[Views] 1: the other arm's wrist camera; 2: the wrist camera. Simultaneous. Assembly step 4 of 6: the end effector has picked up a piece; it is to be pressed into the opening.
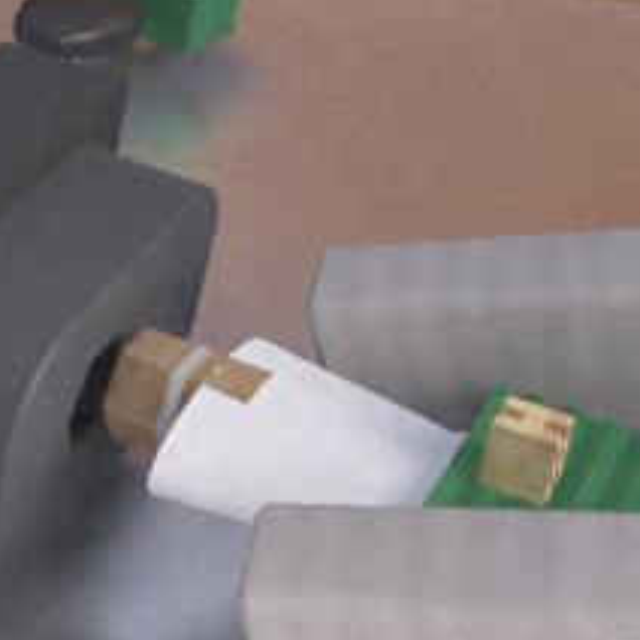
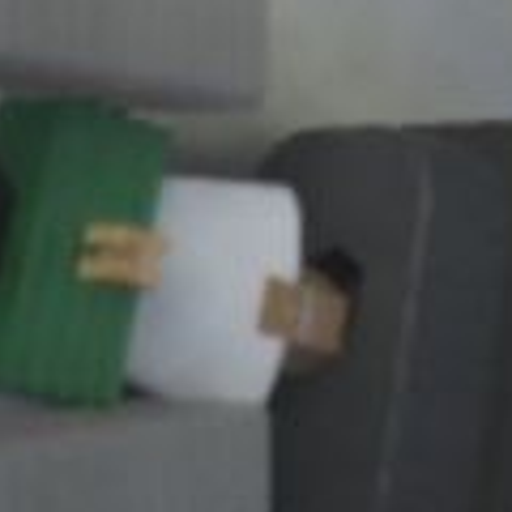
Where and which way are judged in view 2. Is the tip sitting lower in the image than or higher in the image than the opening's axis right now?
Lower
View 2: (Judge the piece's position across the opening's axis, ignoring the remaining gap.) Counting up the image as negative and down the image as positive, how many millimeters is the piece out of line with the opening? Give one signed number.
+2.4 mm
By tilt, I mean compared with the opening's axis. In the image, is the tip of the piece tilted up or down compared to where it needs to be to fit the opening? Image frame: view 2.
down
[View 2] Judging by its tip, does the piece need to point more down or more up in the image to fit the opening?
up
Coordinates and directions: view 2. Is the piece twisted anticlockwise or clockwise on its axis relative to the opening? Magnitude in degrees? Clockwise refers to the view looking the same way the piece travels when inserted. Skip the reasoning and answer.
1° clockwise
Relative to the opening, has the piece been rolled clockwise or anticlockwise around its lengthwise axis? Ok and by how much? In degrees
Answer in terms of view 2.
1° clockwise
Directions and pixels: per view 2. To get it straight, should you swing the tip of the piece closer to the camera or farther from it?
closer
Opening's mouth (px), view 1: [96, 391]
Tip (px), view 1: [127, 381]
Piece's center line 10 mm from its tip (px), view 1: [271, 436]
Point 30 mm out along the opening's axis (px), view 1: [580, 607]
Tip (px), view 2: [310, 324]
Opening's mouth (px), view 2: [325, 297]
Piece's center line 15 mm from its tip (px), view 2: [167, 283]
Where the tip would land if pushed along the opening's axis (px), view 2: [322, 326]
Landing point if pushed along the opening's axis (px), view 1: [110, 374]
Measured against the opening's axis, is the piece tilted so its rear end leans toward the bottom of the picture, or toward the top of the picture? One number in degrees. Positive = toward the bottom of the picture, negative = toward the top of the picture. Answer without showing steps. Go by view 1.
-2
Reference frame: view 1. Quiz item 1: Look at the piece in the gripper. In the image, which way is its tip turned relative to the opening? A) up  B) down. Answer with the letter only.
B
